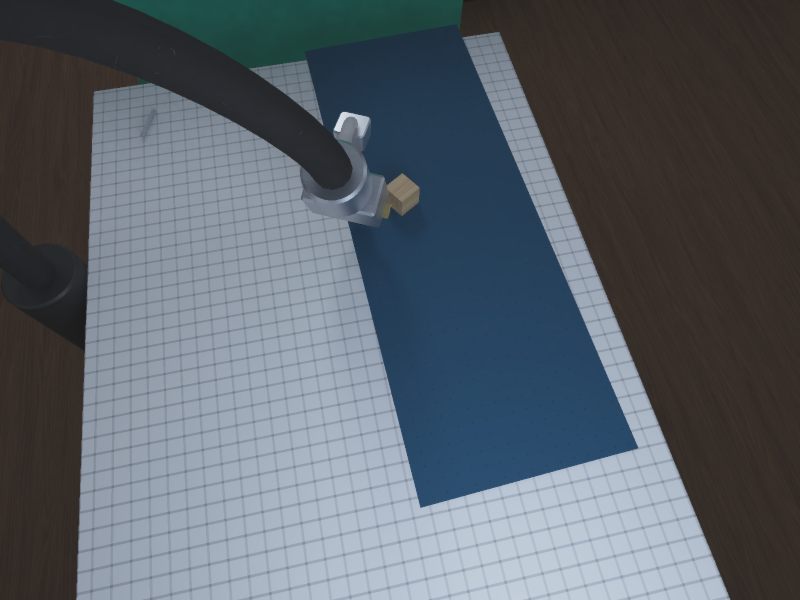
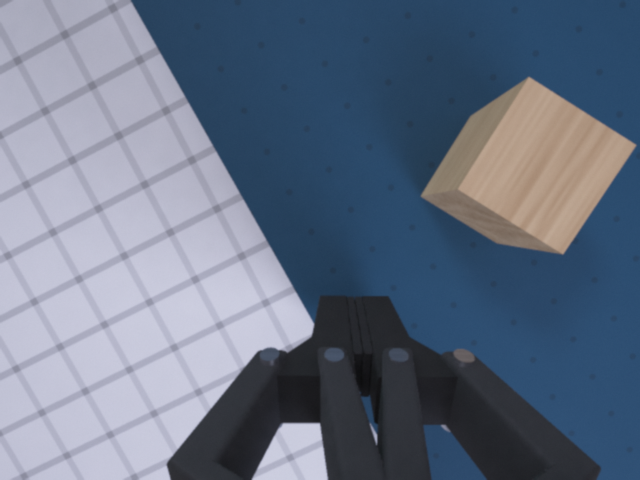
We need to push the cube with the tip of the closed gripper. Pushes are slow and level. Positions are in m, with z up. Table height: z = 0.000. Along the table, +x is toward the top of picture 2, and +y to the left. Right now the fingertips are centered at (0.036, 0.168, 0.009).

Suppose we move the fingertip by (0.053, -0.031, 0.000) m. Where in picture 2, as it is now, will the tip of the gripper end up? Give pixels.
(451, 151)

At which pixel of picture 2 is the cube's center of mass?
(510, 175)

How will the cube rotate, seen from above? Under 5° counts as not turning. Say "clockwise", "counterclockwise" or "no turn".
clockwise

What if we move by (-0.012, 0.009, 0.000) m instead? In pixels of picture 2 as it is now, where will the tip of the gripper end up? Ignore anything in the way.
(326, 349)
